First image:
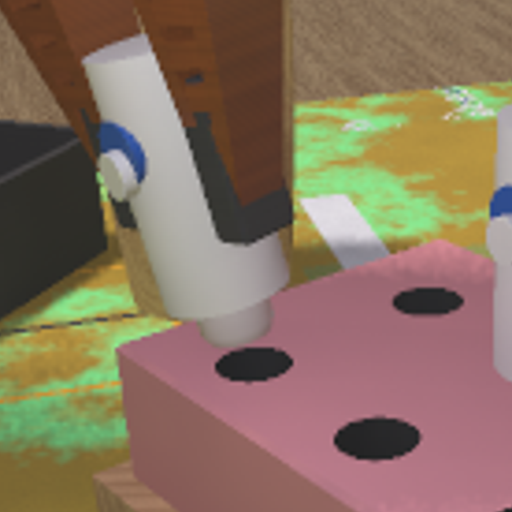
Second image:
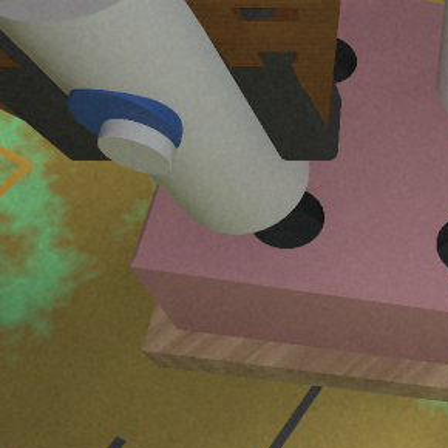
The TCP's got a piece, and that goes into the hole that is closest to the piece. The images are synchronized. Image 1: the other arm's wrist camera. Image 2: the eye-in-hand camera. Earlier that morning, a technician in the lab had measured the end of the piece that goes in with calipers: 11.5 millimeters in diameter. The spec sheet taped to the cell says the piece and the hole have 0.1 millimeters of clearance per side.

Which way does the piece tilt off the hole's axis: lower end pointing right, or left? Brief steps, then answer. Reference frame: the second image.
Lower end at [261, 198]
30 mm back along its center line: [152, 51]
If it were straight, that would be at [208, 27]
The difference has a component of 61.8 px left
At about 10.16 px/mm, that's 61.8 / 10.16 = 6.1 mm
Its top leans asin(6.1 / 30) = 12° that way, so its lower end points right
=> Right
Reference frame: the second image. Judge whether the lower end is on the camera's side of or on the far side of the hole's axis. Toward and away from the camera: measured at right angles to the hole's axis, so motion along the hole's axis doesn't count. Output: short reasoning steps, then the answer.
The second image: lower end at [261, 198], hole at [286, 217]
The first image: lower end at [240, 334], hole at [253, 364]
Let g be the gap along the axis, d the offset away from the second image's camera, and s the offset to the right in the second image
s ≈ -3.0 mm
In the second image it looks 3.3 mm out along the axis: 0.57 g + 0.82 d + 0.02 s = 3.3
In the first image it looks 4.6 mm out along the axis: 0.9 g + 0.36 d - 0.25 s = 4.6
Solving: g = 3.7 mm, d = 1.6 mm
=> Far side
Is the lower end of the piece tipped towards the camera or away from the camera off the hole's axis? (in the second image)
Away
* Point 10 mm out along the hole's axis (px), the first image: [248, 302]
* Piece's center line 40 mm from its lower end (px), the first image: [157, 68]
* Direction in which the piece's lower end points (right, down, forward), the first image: [0.23, 0.87, 0.44]
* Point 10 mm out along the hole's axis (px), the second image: [276, 176]
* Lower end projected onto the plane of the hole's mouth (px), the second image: [265, 212]
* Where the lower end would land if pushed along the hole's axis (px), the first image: [242, 356]
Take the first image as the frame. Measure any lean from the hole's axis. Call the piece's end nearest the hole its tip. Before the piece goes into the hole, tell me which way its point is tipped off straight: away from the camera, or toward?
Toward
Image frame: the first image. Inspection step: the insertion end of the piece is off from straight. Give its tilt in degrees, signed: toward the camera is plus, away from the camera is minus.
4°
